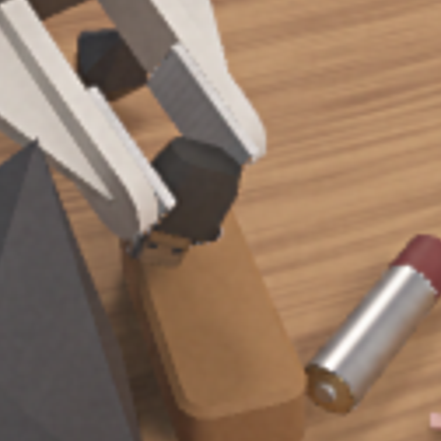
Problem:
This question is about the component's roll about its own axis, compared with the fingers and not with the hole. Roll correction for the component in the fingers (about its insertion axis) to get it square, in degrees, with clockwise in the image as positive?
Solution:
-33°

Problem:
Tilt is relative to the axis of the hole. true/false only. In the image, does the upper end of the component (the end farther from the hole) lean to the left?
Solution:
false

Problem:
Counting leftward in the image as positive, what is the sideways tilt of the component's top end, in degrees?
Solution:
-28°

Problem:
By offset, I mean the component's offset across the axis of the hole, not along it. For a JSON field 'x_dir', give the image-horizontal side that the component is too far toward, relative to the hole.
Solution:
left

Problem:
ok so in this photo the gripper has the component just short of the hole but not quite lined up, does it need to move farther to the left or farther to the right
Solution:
farther to the right

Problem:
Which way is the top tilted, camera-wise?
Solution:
Away from the camera.

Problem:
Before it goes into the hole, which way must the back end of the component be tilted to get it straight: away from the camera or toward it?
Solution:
The back end must be tilted 7° toward the camera.

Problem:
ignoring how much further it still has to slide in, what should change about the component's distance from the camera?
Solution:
make it farther

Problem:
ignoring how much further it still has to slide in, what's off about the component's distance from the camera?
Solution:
it's too close
